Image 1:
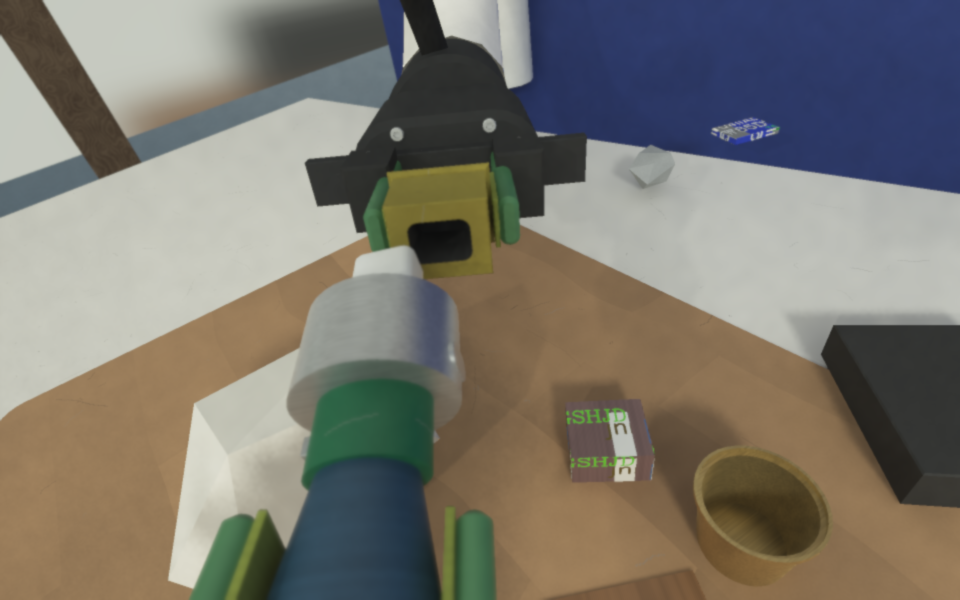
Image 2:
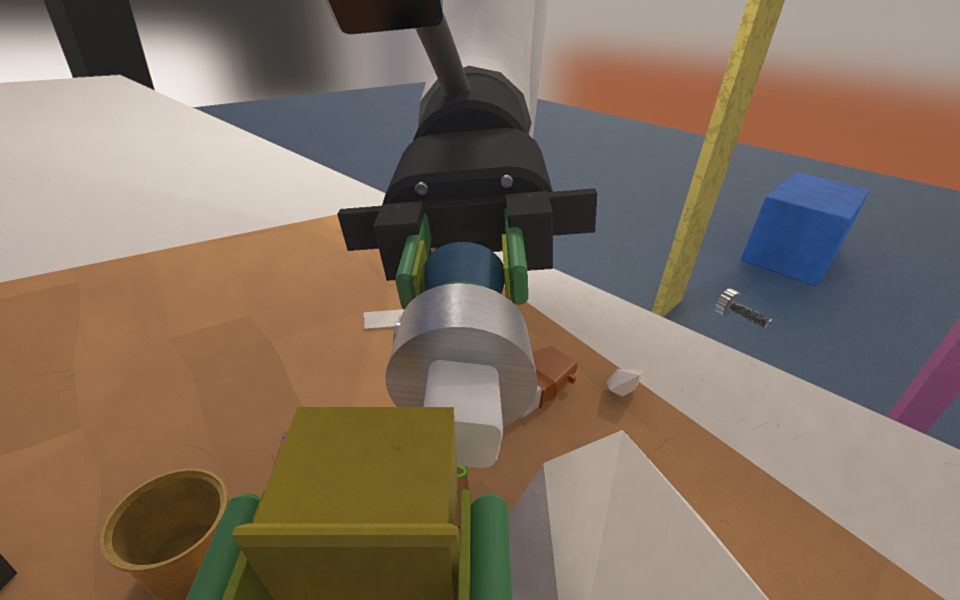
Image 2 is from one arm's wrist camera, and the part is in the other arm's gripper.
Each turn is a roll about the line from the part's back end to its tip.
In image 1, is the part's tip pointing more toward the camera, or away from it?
away

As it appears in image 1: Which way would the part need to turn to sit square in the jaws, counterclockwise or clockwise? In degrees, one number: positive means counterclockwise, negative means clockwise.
-13

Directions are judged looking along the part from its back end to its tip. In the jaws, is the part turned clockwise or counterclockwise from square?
counterclockwise

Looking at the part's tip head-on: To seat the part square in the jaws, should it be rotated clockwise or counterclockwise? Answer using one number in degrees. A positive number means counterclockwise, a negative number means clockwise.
+13

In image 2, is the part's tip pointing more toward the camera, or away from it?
toward
